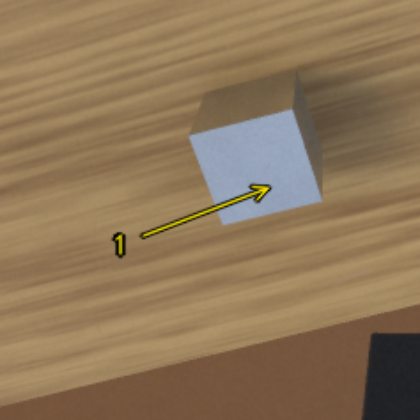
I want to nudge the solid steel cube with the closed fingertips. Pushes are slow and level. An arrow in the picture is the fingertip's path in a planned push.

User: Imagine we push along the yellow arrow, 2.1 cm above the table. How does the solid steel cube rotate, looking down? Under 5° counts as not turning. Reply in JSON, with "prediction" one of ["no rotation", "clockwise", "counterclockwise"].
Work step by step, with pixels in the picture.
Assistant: The push goes from (143, 235) to (267, 188).
In the picture, it goes mostly right.
The center of mass is at (260, 144). Projected to the push's height, it's at (258, 158).
The push's line passes below the center of mass.
Pushing right, below the center of mass, turns it counterclockwise.
Answer: {"prediction": "counterclockwise"}
